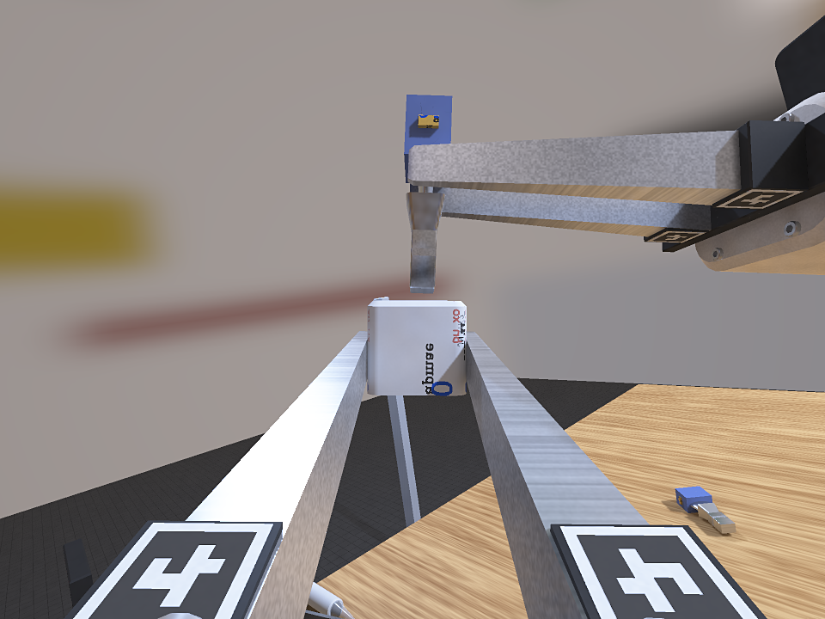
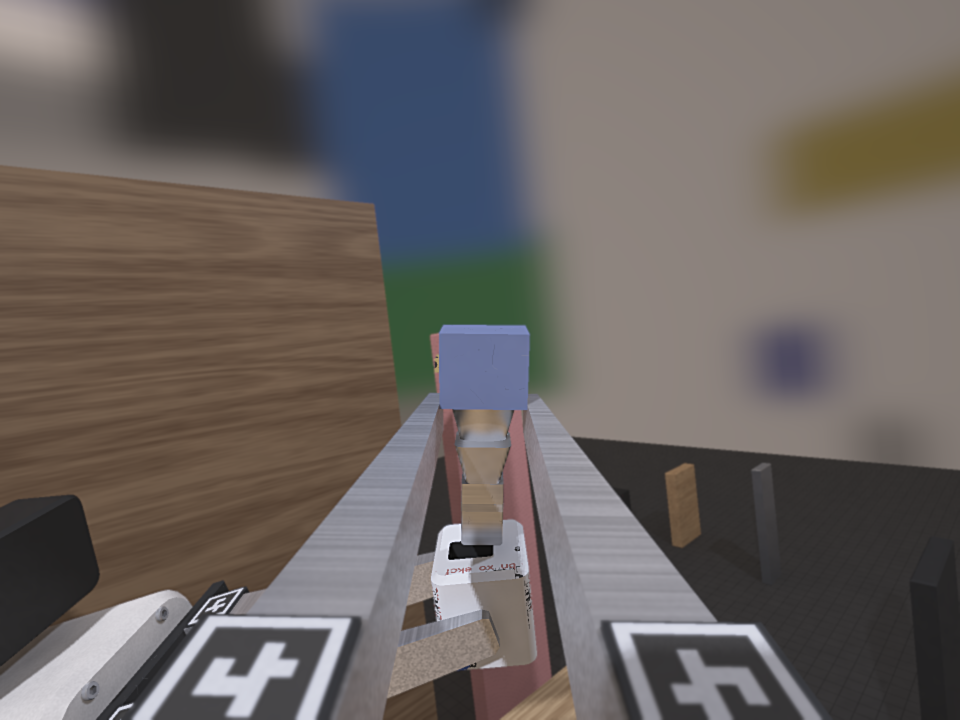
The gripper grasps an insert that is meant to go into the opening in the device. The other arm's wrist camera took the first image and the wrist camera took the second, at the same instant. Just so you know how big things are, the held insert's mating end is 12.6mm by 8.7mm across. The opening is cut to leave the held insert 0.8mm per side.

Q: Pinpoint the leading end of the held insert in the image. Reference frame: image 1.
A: (422, 290)
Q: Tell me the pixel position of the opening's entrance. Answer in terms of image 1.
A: (422, 300)
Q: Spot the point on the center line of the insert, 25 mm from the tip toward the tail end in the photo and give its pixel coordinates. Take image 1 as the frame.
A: (424, 222)
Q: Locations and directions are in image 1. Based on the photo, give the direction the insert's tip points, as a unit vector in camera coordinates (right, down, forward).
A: [-0.04, 0.99, -0.11]
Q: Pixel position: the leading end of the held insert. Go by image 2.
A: (481, 537)
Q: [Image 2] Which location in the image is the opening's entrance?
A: (470, 548)
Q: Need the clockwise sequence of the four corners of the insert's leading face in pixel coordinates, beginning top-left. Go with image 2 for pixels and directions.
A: (463, 529), (500, 530), (501, 545), (462, 544)
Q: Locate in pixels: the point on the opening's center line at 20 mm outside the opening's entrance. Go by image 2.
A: (463, 489)
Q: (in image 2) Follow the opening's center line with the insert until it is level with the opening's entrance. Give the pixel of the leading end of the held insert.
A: (483, 547)
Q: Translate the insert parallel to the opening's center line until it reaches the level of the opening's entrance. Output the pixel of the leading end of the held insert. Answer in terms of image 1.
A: (421, 301)
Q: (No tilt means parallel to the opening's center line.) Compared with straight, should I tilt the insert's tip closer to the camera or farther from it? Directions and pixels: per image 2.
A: Closer to the camera.
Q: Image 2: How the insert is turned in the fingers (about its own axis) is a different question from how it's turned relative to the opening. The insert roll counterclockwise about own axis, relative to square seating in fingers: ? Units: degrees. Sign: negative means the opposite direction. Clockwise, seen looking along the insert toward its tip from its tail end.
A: 0.0
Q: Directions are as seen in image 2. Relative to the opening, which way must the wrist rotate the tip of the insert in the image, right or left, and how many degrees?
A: Right, 6.5 degrees
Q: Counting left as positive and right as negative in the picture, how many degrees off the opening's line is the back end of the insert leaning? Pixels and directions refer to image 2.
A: -6.5°
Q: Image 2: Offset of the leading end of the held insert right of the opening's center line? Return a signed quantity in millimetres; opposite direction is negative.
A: 3.8
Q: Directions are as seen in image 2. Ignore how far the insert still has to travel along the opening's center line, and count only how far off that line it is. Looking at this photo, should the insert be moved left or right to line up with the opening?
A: It should be moved left.
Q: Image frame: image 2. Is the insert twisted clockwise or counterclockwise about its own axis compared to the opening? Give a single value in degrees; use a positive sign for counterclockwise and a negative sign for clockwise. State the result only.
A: 0.0
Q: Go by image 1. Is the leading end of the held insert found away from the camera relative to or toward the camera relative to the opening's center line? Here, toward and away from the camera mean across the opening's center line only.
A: away
